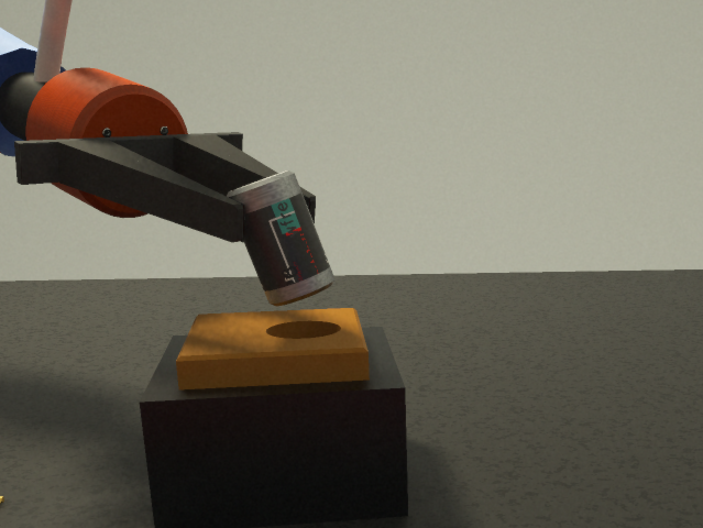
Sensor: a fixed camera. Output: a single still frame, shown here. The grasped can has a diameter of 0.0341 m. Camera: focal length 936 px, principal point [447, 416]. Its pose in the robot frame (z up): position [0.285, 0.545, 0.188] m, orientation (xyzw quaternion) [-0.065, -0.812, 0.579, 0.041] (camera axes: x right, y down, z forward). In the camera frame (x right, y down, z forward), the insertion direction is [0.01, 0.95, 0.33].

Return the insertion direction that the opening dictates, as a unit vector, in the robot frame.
[0.00, 0.00, -1.00]
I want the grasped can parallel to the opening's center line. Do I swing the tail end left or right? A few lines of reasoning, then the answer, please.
Lower end at [303, 294]
50 mm back along its center line: [264, 194]
If it were straight, that would be at [297, 189]
The difference has a component of 33.6 px left
At about 2.16 px/mm, that's 33.6 / 2.16 = 15.6 mm
Its tail end leans asin(15.6 / 50) = 18° that way, so its lower end points right
Answer: Right
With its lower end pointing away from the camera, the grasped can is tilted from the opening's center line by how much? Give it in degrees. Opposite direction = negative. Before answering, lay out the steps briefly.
If it were straight, the grasped can would be seen about 79° from end-on
It's seen about 82° from end-on
Its tail end leans 82 - 79 = 3° away from the camera, so its lower end points towards the camera
Answer: -3
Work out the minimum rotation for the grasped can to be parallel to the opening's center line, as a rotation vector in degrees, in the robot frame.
[-3, -18, 0]
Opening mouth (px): [303, 329]
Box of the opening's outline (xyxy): [266, 320, 340, 338]
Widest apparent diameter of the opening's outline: 75 px
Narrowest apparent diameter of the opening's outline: 17 px
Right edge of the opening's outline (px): [340, 327]
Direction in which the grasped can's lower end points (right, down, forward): [0.32, 0.90, 0.31]
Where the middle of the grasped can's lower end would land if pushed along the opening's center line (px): [305, 329]
